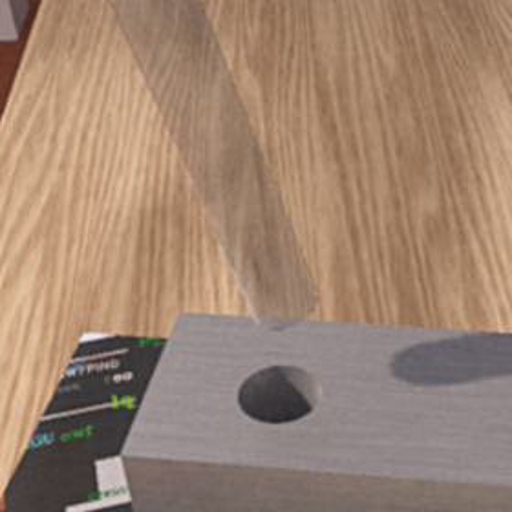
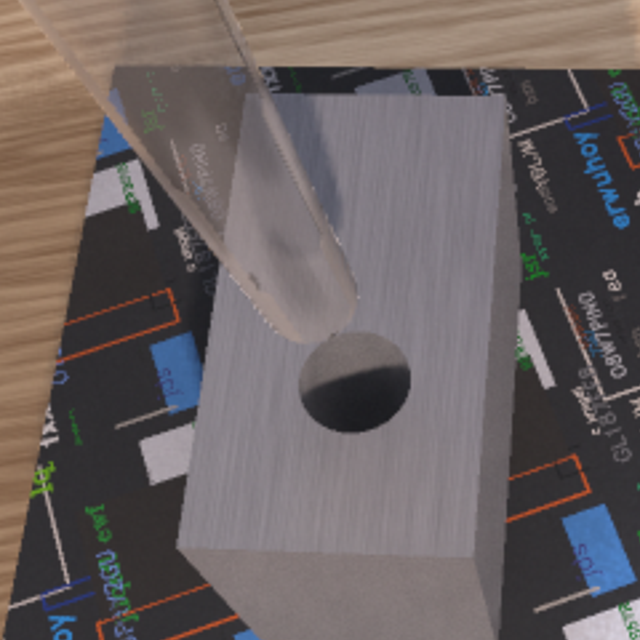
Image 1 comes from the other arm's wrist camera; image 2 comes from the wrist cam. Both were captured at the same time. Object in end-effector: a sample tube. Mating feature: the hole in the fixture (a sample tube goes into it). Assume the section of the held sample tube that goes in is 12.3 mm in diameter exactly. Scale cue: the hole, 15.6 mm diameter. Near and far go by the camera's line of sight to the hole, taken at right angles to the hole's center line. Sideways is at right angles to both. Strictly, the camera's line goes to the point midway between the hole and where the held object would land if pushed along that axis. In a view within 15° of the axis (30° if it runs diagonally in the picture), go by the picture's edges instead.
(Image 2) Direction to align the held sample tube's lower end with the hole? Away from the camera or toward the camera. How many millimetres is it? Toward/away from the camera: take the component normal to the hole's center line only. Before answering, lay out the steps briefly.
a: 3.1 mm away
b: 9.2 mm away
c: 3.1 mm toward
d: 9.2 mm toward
Image 2: tip at x=309, y=297, hole at x=354, y=381
Image 1: tip at x=287, y=308, hole at x=279, y=393
Let g be the gap along the axis, d the offset away from image 2's camera, and s the offset to the right in image 2
s ≈ -1.5 mm
In image 2 it looks 11.7 mm out along the axis: 0.48 g + 0.88 d + 0.01 s = 11.7
In image 1 it looks 14.8 mm out along the axis: 0.72 g + 0.11 d - 0.68 s = 14.8
Solving: g = 18.7 mm, d = 3.1 mm
Answer: c

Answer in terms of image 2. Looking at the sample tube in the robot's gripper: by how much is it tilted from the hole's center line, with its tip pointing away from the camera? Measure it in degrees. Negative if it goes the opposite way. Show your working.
If it were straight, the sample tube would be seen about 33° from end-on
It's seen about 19° from end-on
Its back end leans 33 - 19 = 14° toward the camera, so its tip points away from the camera
Answer: +14
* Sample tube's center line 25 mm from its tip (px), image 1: x=239, y=196
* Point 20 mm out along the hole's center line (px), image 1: x=270, y=310
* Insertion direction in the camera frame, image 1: [0.03, 0.80, 0.60]
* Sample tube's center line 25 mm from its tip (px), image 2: x=268, y=229
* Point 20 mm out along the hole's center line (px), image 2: x=326, y=308
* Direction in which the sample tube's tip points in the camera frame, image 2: [0.01, 0.11, 0.99]
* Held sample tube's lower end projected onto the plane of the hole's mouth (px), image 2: x=337, y=366
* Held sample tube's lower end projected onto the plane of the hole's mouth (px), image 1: x=294, y=384

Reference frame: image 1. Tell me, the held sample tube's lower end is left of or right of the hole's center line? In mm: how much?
2.9 mm right

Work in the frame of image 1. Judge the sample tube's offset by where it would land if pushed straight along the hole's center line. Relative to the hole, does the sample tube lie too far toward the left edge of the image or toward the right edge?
It lies too far toward the right edge.
